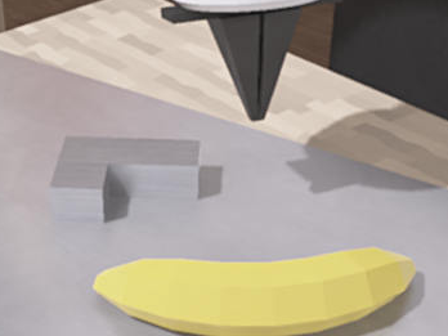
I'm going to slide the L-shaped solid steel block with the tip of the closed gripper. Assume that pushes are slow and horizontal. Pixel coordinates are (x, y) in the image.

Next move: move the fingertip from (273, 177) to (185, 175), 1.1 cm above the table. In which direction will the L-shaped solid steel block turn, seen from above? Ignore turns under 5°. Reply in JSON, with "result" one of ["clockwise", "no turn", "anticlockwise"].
{"result": "no turn"}
